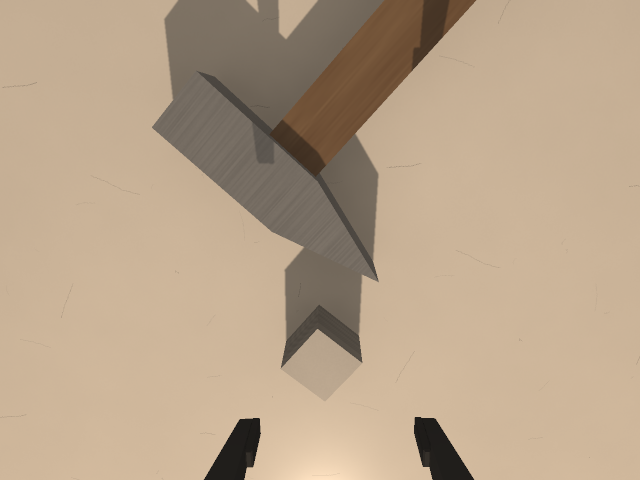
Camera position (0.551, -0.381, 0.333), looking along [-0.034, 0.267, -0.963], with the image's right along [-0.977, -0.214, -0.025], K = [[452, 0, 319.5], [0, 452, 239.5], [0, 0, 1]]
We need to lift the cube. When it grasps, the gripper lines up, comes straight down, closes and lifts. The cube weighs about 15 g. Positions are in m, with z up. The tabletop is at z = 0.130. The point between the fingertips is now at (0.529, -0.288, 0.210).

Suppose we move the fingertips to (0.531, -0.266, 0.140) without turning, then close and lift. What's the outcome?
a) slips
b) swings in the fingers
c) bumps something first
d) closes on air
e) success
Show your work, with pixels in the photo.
Open fingertips: (270, 366) and (372, 365)
Their height above the table: 0.010 m
Way in: clear.
The fingers overlap it by 0.015 m from their tips.
They meet a corner or a slope.
That's too steep for friction to hold.
Answer: a

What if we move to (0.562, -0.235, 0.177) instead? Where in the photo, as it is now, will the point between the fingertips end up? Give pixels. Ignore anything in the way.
(229, 461)

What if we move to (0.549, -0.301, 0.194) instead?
(288, 351)

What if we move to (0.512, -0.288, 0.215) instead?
(389, 447)
